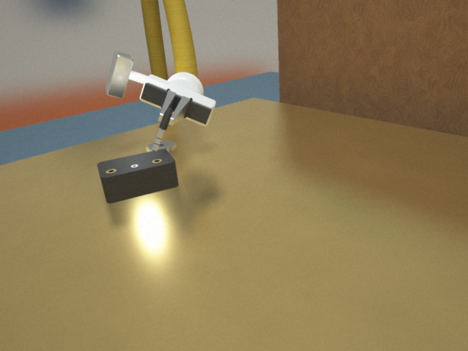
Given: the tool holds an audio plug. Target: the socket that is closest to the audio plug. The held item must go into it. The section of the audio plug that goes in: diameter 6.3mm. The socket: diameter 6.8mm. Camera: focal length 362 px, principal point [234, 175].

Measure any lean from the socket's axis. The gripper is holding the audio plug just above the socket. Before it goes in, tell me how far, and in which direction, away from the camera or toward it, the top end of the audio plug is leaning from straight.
18 degrees, away from the camera

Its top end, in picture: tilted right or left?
right
